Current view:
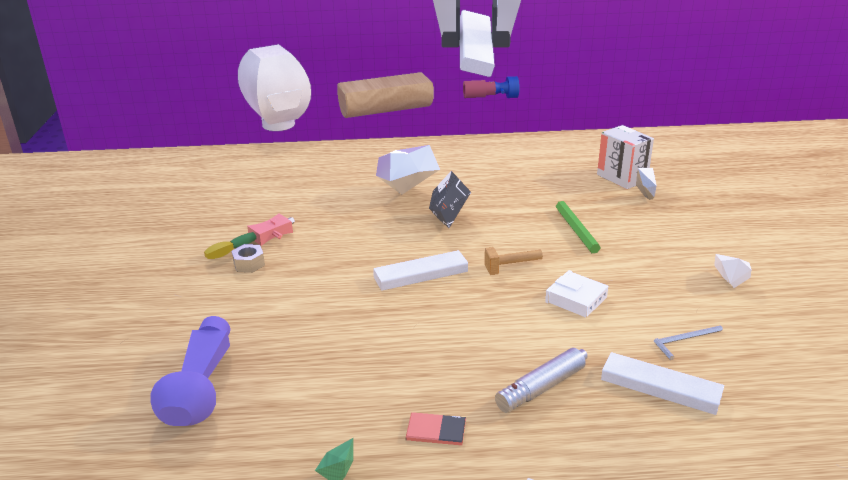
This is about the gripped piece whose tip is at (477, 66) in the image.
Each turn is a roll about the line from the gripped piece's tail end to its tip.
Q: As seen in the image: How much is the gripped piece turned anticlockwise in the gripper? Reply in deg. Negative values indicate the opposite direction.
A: -15

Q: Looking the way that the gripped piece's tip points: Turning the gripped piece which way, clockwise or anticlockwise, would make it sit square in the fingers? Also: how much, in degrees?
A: 15° clockwise

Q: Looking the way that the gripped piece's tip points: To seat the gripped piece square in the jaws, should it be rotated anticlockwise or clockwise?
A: Clockwise
